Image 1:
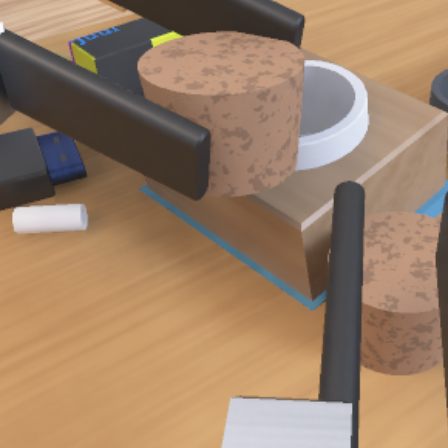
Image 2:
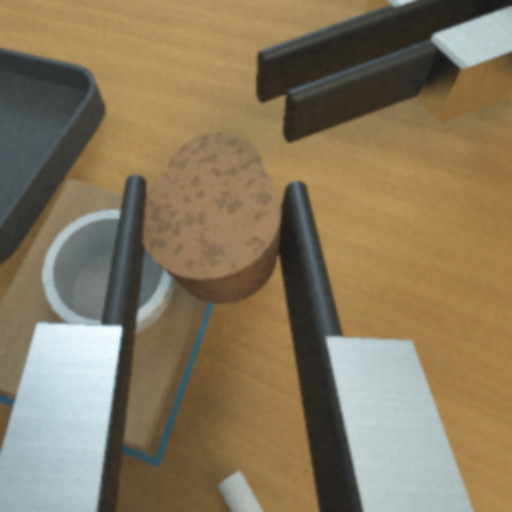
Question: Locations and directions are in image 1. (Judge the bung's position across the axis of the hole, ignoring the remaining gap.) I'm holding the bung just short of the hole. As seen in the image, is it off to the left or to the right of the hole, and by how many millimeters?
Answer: To the left, 18.1 mm
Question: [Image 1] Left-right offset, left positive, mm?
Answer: 18.1 mm
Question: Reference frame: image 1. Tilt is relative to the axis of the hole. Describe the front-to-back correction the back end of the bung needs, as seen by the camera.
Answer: Leaning toward the camera
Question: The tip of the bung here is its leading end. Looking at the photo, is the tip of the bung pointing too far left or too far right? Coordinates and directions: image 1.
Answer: It's pointing too far left.
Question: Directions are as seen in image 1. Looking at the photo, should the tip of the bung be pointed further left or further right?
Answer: It should be pointed further right.
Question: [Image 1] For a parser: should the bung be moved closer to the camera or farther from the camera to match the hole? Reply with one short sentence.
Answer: It should be moved farther from the camera.
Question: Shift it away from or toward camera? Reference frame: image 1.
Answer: Away
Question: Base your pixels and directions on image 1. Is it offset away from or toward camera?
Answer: Toward
